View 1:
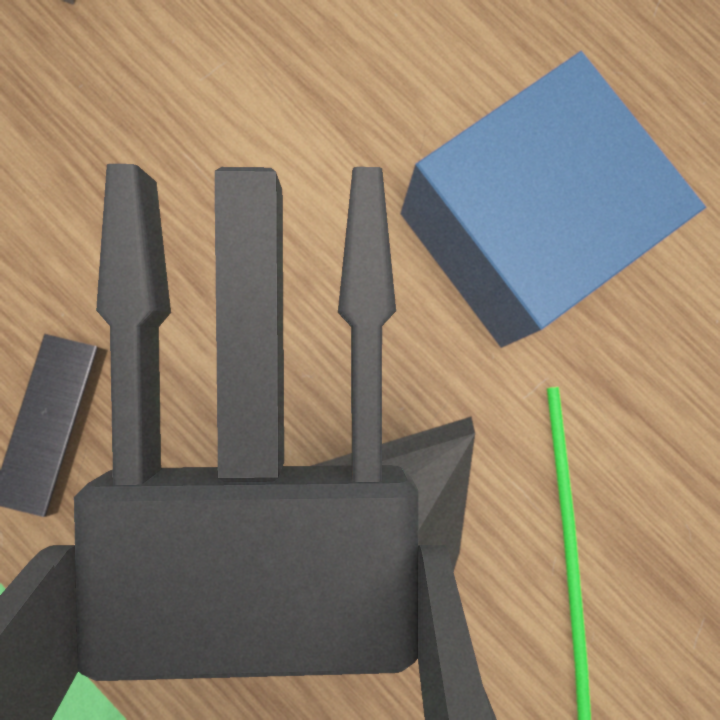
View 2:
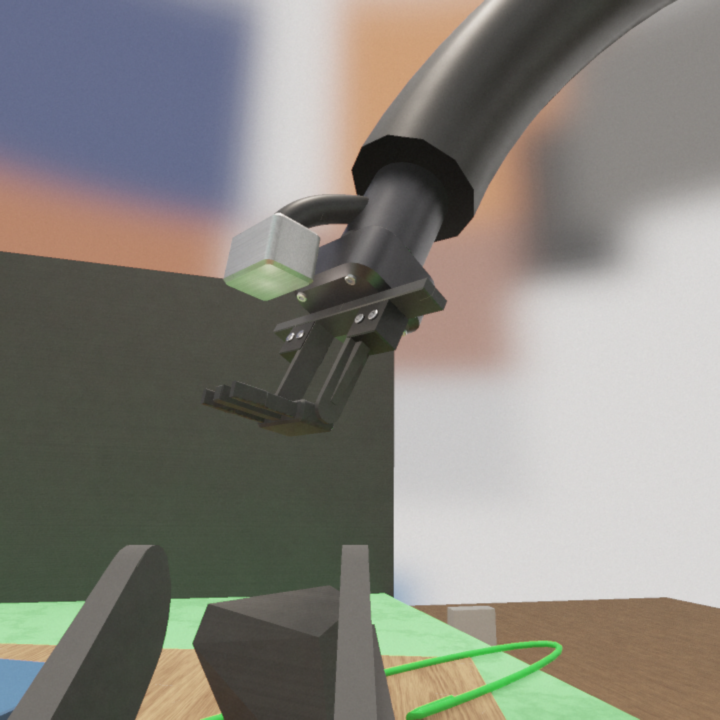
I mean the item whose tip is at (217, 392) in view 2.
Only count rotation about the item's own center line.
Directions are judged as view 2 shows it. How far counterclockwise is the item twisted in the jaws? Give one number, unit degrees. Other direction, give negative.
2
